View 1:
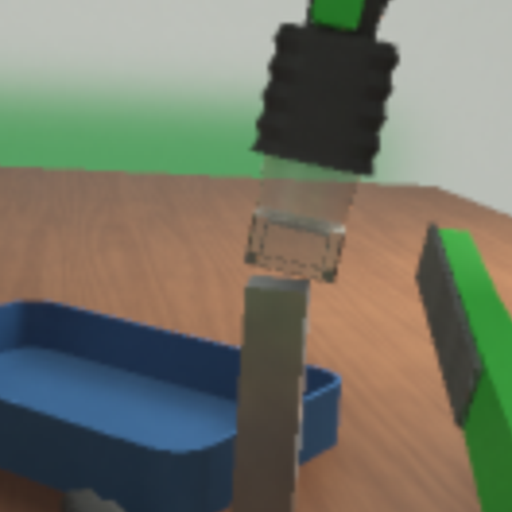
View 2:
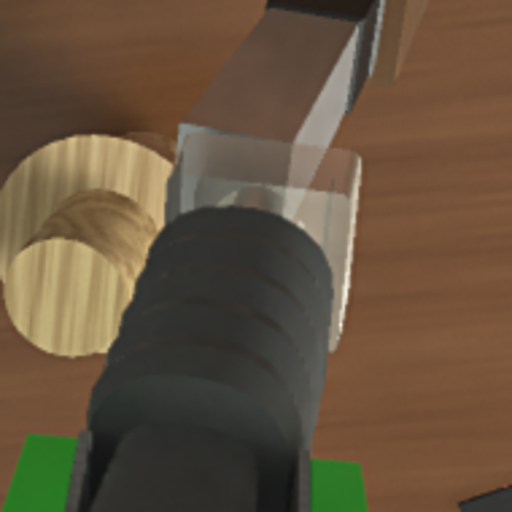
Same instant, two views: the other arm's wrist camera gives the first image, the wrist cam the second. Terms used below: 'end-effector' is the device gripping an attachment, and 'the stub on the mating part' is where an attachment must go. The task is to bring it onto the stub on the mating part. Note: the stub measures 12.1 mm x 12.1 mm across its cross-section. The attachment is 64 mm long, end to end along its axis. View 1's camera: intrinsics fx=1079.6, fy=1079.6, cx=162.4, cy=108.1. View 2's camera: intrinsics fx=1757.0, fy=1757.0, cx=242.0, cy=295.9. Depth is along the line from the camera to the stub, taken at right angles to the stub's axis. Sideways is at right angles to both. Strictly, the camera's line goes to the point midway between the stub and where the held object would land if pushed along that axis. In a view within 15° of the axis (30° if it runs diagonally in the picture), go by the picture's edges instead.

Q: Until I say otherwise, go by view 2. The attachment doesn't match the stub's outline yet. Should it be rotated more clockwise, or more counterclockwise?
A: It should be rotated more clockwise.
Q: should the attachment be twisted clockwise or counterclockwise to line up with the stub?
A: clockwise
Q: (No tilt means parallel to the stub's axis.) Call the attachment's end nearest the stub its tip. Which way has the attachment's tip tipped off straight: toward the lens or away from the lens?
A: Toward the lens, by 6.3°.
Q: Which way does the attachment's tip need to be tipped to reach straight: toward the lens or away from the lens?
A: Away from the lens, by 6.3°.
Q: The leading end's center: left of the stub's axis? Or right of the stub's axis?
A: right
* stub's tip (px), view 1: (278, 283)
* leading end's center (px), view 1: (290, 267)
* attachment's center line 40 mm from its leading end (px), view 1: (330, 76)
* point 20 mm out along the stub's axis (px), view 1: (285, 184)
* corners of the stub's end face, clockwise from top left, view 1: (252, 274), (310, 280), (307, 292), (245, 286)
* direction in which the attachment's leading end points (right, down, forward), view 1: [-0.20, 0.98, 0.03]
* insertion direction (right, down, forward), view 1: [-0.06, 1.00, 0.06]
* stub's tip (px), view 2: (229, 187)
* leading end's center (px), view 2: (267, 218)
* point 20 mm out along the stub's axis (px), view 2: (188, 253)
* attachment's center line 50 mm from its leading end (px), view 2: (182, 508)
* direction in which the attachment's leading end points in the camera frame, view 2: [0.15, -0.50, 0.85]
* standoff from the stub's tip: 2.5 mm
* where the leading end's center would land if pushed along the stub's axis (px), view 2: (271, 210)
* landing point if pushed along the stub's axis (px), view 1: (289, 279)
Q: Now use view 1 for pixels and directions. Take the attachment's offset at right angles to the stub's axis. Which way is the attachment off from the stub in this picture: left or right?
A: right
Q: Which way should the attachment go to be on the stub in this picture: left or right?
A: left
